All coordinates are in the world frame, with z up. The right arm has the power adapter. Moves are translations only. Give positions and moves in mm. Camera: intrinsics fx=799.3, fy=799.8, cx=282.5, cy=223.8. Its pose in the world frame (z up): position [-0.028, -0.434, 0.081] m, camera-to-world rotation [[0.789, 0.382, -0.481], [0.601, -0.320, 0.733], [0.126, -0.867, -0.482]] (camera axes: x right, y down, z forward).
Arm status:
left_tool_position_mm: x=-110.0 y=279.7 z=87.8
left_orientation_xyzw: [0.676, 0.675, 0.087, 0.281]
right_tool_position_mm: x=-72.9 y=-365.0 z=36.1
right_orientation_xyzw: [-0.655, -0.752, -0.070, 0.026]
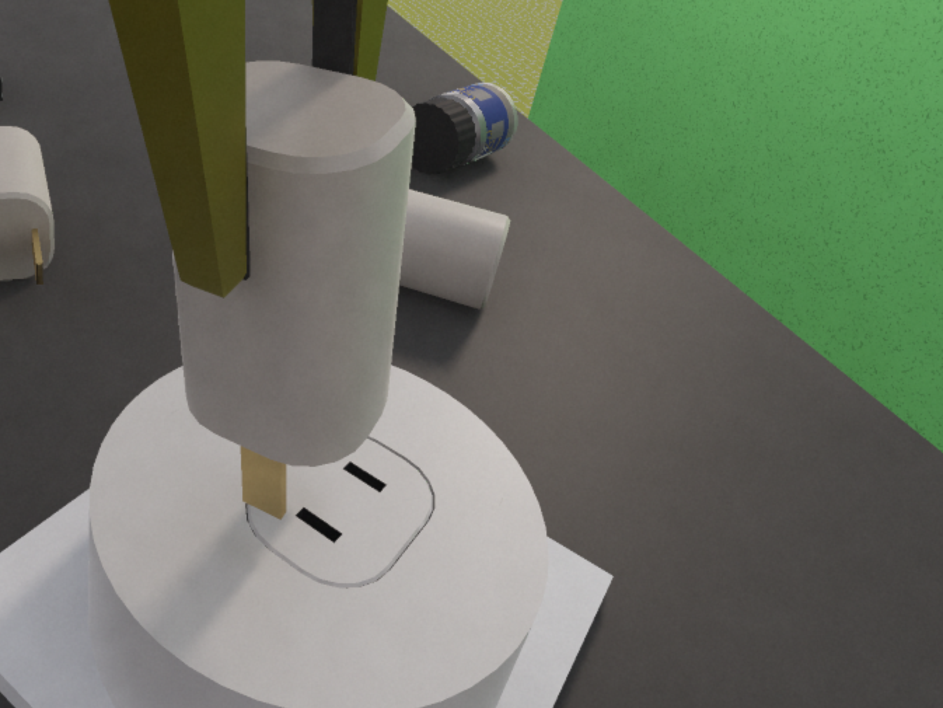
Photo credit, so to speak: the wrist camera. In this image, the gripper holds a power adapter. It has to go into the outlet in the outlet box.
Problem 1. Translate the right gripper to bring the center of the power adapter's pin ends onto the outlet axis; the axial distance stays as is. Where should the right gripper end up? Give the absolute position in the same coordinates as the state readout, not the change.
x=-65.9 y=-359.1 z=36.1
